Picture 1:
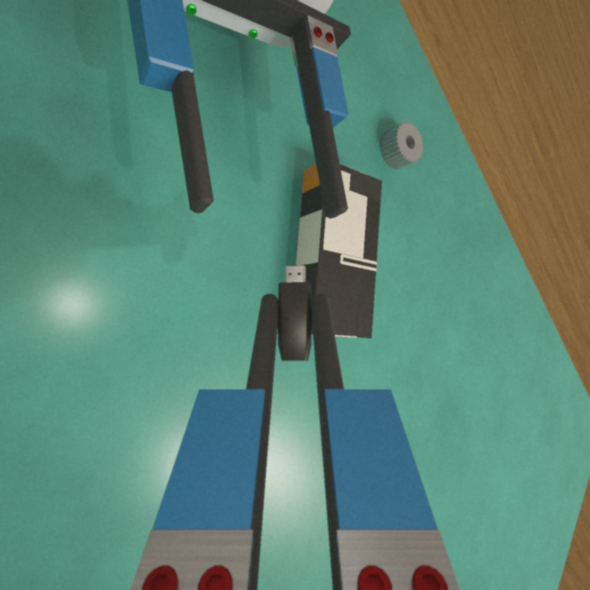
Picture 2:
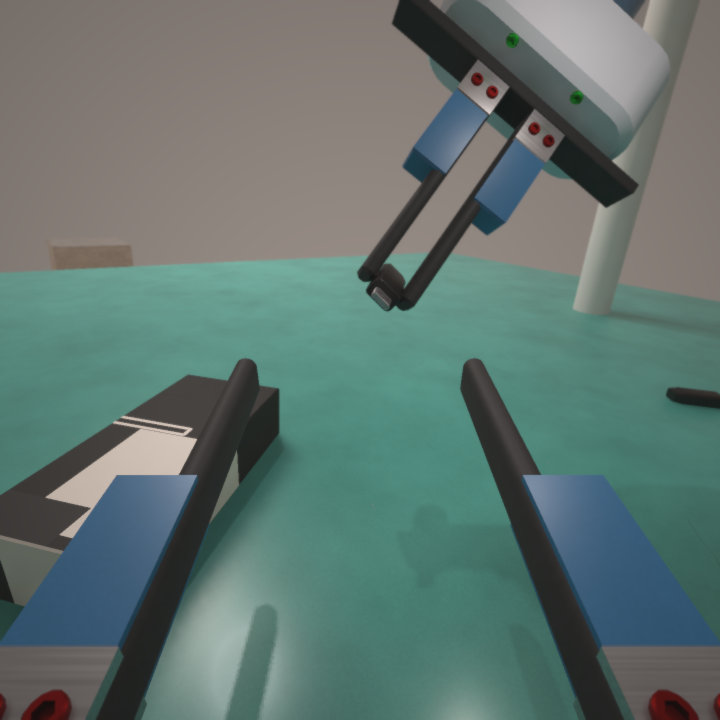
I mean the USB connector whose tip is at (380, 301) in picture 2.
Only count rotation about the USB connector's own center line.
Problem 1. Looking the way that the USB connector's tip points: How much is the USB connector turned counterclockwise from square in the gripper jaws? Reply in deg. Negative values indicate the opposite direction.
8
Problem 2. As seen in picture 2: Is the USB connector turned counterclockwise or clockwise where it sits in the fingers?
clockwise
